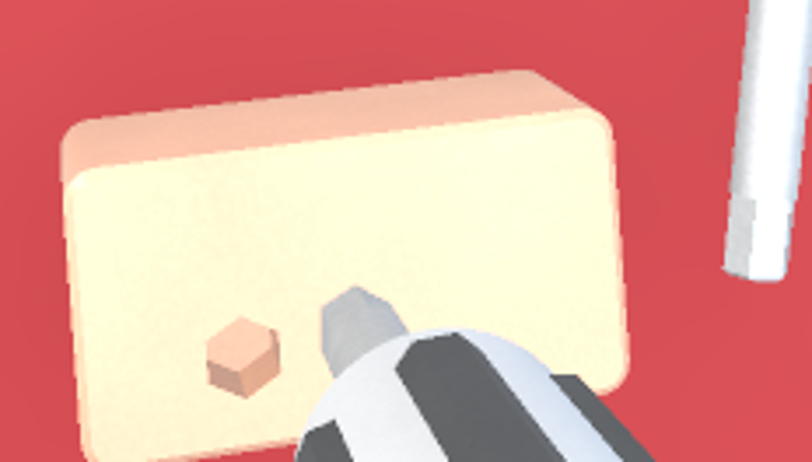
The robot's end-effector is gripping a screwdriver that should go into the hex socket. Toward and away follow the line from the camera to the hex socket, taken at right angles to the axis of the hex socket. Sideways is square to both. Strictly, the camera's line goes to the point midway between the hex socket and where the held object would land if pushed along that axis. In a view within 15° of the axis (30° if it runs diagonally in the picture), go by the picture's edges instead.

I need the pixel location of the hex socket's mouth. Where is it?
(243, 357)
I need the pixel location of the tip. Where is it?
(354, 324)
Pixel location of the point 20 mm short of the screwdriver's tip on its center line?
(383, 375)
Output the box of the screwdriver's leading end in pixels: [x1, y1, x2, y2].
[324, 291, 384, 358]
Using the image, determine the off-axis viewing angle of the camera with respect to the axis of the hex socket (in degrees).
17 degrees
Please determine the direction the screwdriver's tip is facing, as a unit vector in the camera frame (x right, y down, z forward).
[-0.24, 0.03, 0.97]
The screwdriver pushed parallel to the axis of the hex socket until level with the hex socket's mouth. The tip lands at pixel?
(339, 296)
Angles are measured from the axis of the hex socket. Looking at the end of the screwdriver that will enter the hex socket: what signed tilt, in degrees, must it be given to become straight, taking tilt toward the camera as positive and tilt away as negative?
2°
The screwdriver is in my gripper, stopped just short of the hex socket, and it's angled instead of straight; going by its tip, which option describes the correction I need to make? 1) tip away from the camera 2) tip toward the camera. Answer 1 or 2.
2
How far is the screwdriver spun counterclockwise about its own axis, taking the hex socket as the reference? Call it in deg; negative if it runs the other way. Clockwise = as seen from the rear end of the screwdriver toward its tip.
-4
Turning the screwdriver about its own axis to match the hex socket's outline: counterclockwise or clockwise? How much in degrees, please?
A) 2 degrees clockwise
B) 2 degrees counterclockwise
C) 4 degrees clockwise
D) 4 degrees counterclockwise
D
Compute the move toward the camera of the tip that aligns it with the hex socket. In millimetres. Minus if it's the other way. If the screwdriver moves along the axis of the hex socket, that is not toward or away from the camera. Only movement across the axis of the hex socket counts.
-1.3
